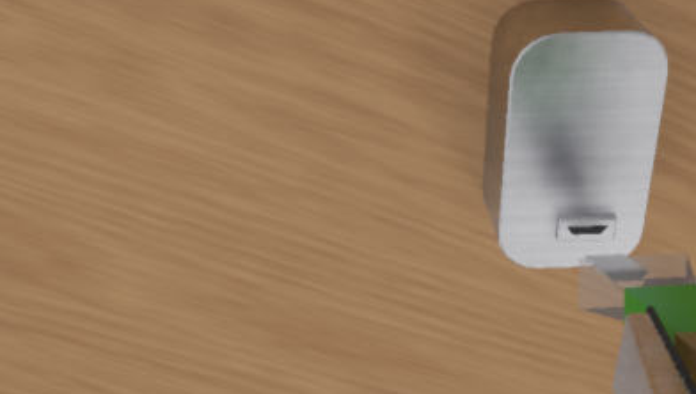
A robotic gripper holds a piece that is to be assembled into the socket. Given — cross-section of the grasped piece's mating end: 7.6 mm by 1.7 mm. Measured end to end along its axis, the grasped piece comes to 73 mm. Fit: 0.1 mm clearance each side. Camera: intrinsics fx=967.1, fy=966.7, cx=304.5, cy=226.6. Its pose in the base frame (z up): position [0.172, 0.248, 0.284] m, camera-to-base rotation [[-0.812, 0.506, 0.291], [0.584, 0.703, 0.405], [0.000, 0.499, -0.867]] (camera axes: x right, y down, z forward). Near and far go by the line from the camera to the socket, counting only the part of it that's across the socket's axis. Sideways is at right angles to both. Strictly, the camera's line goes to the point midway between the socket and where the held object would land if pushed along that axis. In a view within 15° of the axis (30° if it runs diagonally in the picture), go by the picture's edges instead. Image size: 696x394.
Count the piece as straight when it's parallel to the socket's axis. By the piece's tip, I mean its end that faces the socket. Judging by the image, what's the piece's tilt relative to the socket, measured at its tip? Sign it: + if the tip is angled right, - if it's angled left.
-9.2°
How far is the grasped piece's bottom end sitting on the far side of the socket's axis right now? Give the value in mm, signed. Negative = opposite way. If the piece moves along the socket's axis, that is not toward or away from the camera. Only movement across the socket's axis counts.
3
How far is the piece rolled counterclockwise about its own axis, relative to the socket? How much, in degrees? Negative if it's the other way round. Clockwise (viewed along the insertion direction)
0.9
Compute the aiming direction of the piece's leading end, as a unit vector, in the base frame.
[0.18, 0.25, -0.95]
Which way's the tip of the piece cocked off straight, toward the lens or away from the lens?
Away
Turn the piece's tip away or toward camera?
toward
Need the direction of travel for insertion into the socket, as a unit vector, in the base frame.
[0.00, 0.00, -1.00]
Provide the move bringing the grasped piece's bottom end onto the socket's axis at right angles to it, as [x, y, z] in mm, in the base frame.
[0.0, -2.9, 0.0]
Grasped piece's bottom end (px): x=603, y=258
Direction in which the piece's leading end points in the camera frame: [0.00, -0.20, 0.98]
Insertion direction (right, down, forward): [0.00, -0.50, 0.87]
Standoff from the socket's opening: 7 mm
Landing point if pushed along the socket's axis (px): x=594, y=240
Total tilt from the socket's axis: 18.2°
